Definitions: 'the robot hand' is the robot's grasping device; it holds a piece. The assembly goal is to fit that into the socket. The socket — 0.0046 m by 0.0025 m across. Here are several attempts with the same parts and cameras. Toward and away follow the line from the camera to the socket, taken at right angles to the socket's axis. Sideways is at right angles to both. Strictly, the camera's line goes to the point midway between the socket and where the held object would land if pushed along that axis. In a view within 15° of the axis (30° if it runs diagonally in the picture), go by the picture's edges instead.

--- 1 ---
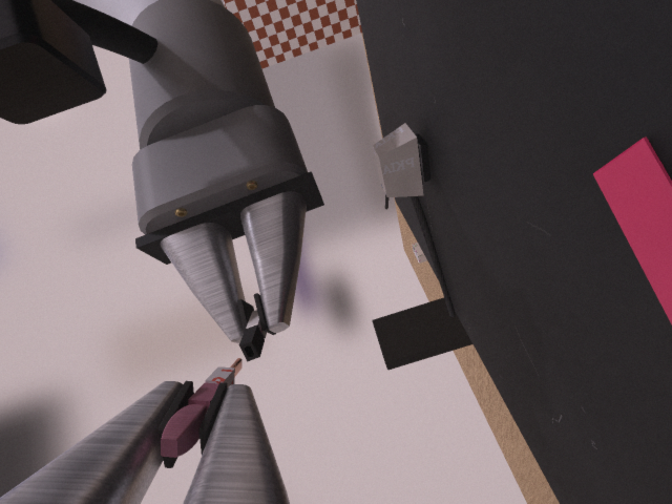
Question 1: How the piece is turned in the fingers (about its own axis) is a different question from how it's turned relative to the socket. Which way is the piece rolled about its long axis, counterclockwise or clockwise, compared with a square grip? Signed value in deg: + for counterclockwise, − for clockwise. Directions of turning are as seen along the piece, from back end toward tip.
0
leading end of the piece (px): [239, 363]
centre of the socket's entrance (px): [249, 351]

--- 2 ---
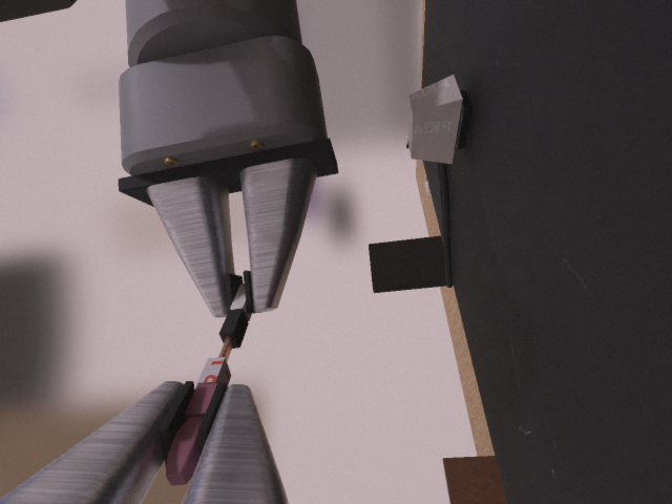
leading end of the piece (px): [230, 339]
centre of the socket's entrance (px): [229, 341]
